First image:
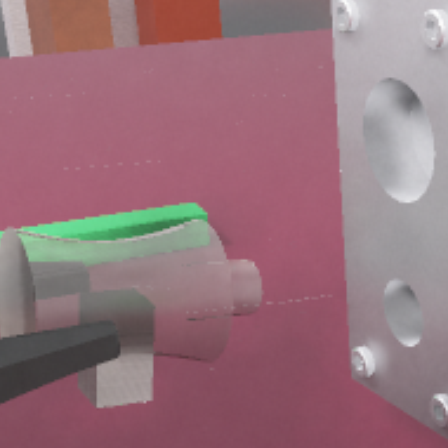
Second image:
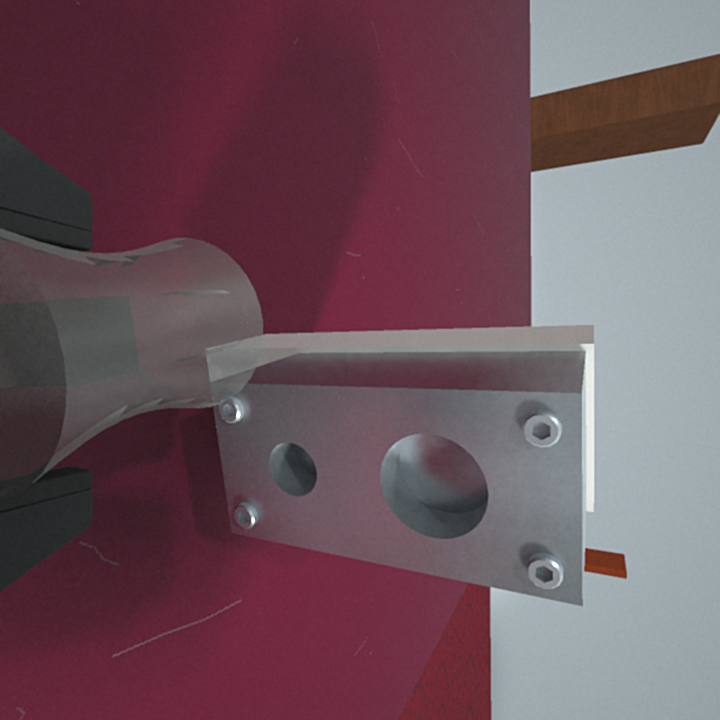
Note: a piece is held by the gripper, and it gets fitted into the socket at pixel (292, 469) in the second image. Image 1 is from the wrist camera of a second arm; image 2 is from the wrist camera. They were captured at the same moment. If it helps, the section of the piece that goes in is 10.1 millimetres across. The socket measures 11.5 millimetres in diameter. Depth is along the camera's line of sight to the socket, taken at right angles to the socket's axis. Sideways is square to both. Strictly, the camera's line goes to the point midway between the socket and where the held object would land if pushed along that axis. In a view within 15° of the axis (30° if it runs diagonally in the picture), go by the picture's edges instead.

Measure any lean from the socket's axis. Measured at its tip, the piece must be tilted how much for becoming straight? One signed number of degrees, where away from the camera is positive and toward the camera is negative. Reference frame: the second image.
-9°
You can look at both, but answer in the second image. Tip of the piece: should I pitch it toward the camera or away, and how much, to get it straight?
Toward, 9°
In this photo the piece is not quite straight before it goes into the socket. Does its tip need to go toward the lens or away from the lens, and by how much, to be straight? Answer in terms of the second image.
Toward the lens, 9°
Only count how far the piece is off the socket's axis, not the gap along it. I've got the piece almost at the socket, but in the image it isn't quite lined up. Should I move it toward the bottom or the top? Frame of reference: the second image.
bottom
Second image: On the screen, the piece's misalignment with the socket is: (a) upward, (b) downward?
(a) upward
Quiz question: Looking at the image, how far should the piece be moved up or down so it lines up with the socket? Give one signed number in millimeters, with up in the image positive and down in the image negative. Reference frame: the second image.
-30.4 mm
